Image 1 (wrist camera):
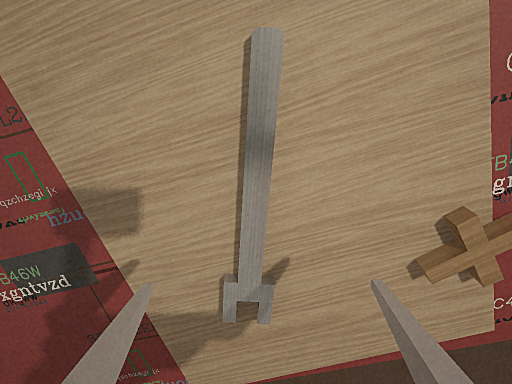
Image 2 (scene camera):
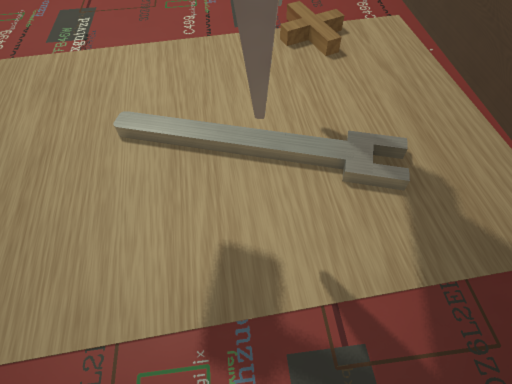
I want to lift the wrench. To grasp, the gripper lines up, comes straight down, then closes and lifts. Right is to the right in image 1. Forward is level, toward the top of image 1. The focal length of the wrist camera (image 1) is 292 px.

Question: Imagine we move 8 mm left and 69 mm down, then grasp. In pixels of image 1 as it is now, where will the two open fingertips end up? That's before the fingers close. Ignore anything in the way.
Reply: (174, 218) and (323, 215)

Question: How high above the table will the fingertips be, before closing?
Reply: 6 mm

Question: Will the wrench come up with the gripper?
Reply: Yes.
